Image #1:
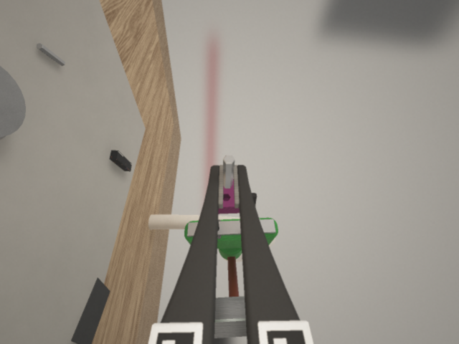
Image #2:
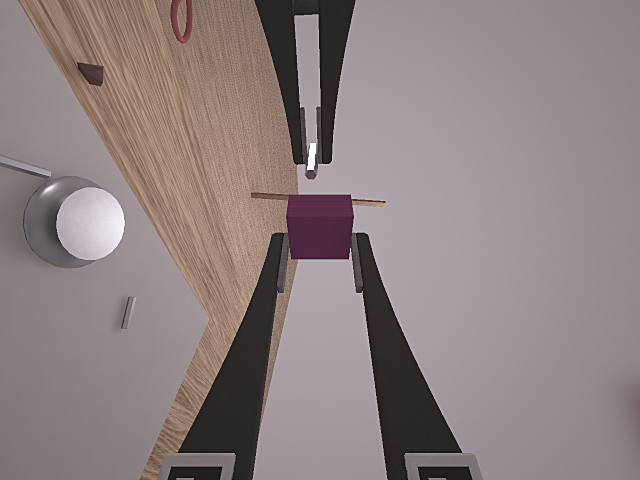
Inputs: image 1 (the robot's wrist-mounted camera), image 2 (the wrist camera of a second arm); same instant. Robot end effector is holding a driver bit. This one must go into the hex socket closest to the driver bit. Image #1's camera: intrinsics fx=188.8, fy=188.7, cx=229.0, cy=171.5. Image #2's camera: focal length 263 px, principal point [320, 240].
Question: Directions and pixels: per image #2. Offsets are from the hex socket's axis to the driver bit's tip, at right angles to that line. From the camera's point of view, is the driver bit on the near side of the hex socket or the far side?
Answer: The near side.
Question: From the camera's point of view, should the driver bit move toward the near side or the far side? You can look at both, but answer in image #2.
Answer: Toward the far side.
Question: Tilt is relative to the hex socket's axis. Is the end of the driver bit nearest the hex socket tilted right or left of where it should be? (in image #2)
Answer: left
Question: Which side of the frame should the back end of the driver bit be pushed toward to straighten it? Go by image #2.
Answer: Left
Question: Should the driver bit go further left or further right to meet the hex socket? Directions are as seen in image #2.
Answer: left
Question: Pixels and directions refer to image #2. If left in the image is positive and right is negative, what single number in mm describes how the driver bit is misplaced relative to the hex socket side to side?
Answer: -1.0 mm
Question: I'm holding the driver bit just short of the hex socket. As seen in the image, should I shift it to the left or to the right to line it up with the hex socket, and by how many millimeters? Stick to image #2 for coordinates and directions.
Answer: To the left, 1.0 mm
